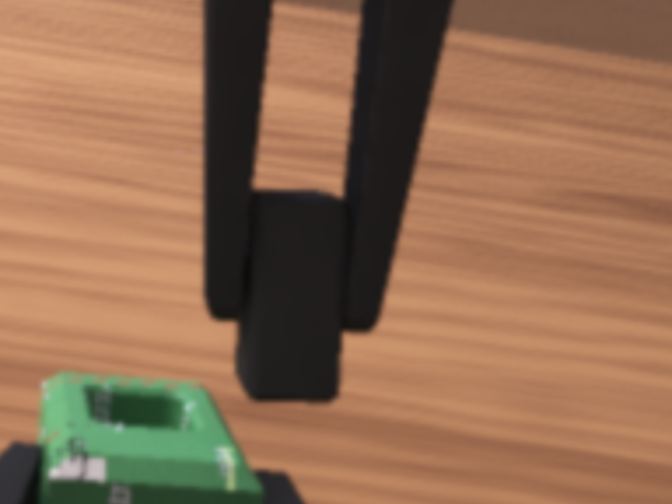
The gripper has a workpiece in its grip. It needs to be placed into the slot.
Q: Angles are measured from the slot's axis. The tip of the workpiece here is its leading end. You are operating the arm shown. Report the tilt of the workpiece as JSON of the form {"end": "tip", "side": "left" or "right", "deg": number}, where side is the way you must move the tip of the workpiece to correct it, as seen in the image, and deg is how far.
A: {"end": "tip", "side": "left", "deg": 4}

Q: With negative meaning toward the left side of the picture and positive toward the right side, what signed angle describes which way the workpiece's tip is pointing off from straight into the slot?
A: +4°

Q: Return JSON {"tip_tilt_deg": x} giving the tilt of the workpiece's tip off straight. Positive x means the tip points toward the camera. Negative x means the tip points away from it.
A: {"tip_tilt_deg": 2}

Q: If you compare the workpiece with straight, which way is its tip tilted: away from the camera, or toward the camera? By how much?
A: Toward the camera, 2 degrees

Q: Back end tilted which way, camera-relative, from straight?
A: Away from the camera.

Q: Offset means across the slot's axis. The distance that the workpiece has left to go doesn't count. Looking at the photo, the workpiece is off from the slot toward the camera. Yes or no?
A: No

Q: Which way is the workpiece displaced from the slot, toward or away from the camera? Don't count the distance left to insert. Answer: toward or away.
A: away

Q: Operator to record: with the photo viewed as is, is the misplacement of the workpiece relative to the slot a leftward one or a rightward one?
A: Rightward
